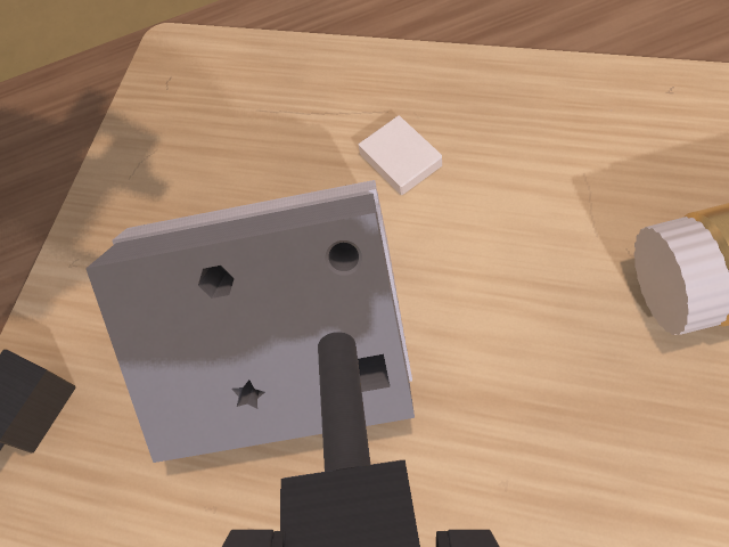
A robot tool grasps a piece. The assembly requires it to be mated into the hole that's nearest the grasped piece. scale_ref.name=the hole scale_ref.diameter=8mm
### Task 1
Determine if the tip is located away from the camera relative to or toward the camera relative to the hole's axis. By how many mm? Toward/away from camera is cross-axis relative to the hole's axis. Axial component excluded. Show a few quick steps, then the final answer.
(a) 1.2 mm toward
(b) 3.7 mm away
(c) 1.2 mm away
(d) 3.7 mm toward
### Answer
Tip at [336, 346], hole at [343, 258]
Gap along the axis ≈ 45.8 mm
Pushed straight in, it lands at [342, 271]
Its miss has a component of 13.5 px away from the camera
Scale that way ≈ 3.62 px/mm
Offset = 13.5 / 3.62 = 3.7 mm
So: b
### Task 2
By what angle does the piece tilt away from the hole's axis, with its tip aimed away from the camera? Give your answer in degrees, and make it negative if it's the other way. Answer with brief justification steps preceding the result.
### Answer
If it were straight, the piece would be seen about 25° from end-on
It's seen about 42° from end-on
Its rear end leans 42 - 25 = 17° away from the camera, so its tip points toward the camera
So: -17
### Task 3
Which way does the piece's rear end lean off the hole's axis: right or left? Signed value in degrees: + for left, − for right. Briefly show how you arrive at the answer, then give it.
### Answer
Tip at [336, 346]
30 mm back along its center line: [348, 471]
If it were straight, that would be at [330, 429]
The difference has a component of 20.4 px right
At about 6.28 px/mm, that's 20.4 / 6.28 = 3.2 mm
Its rear end leans asin(3.2 / 30) = 6° that way, so its tip points left
So: -6
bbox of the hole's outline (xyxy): [328, 243, 358, 272]
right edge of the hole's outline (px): [358, 259]
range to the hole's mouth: 17.6 cm
